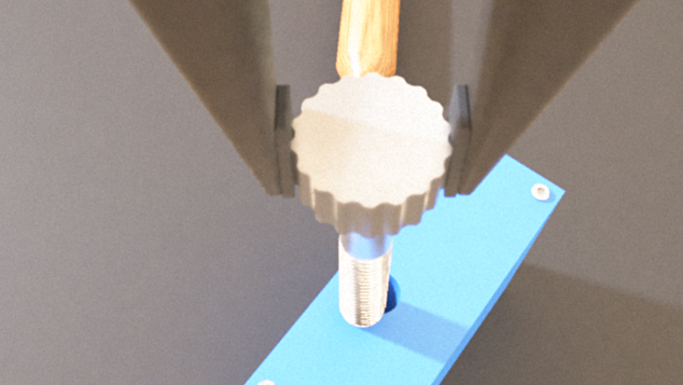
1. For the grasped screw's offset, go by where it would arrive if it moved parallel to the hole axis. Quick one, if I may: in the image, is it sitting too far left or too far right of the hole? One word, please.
left

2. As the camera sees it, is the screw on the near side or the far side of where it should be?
the near side

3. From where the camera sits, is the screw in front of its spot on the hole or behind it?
in front

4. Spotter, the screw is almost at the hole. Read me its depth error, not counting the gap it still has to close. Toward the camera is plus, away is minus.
+5.4 mm

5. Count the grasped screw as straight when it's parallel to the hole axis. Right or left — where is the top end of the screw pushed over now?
It is pushed over to the left.
